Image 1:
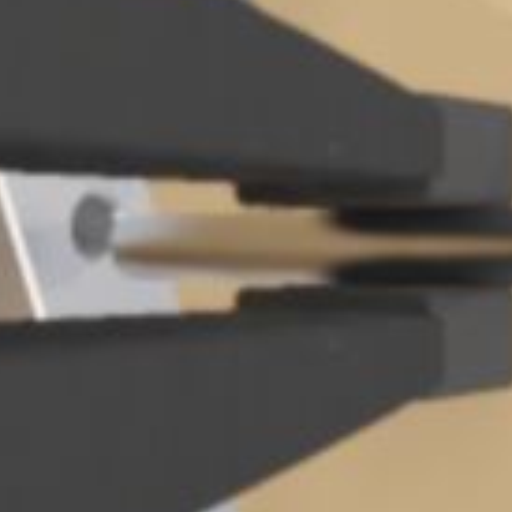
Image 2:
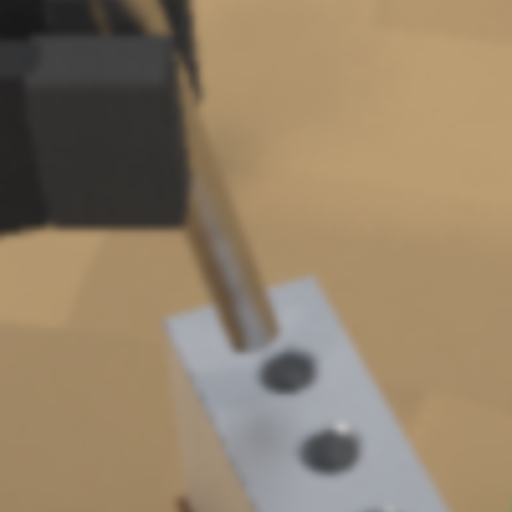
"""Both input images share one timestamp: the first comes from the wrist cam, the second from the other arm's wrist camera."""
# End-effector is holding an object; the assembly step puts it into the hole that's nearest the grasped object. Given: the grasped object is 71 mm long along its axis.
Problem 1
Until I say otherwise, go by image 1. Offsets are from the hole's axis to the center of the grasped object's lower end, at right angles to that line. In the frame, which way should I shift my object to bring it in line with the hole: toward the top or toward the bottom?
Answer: top
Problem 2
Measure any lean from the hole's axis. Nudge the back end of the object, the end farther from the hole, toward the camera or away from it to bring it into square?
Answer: Away from it
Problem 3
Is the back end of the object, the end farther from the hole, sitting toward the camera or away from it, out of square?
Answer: Toward the camera
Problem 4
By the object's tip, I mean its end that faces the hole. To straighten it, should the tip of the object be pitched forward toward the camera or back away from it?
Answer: The tip should be pitched forward toward the camera.
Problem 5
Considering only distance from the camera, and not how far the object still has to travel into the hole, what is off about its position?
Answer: It is too close to the camera
